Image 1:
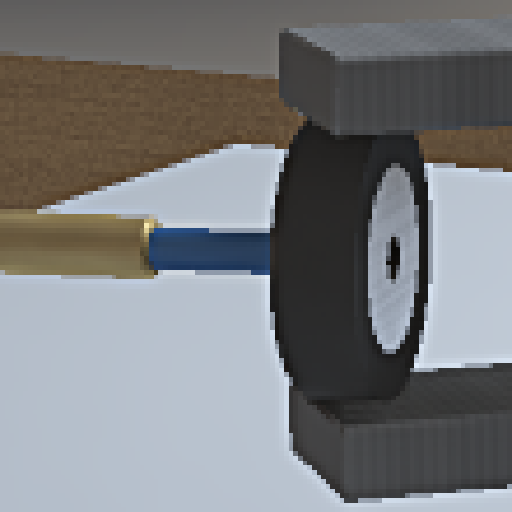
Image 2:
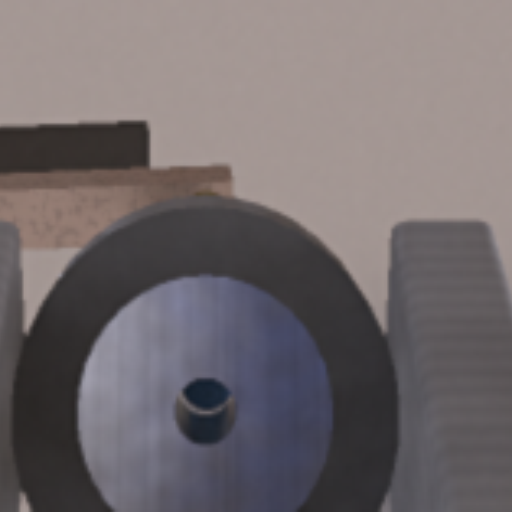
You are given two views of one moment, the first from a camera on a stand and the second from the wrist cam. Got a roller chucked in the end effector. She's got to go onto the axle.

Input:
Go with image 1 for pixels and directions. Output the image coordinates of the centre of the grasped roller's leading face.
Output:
[310, 255]

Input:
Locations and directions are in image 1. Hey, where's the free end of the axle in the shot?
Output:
[308, 254]

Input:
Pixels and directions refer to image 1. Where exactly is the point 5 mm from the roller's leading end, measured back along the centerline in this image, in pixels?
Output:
[353, 257]

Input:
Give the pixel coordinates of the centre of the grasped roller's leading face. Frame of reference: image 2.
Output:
[205, 382]

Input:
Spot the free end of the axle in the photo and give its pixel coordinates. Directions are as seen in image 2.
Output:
[206, 381]

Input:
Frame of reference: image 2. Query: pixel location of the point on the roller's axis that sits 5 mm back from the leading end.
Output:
[205, 396]

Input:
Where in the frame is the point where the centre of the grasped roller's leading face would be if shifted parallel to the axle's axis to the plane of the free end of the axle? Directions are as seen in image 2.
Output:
[205, 382]

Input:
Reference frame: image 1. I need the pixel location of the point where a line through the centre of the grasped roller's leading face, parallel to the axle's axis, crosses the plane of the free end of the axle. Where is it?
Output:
[309, 255]

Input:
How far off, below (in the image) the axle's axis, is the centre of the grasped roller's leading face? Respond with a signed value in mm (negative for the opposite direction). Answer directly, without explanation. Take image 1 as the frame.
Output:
0.1

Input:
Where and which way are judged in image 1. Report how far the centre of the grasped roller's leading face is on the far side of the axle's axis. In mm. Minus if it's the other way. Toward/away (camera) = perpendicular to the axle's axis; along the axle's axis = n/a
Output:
0.1

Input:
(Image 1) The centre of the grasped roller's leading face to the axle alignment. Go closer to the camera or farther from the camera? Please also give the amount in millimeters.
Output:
closer, 0.1 mm

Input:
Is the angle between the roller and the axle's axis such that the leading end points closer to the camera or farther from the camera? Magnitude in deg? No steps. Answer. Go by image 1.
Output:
0.0°
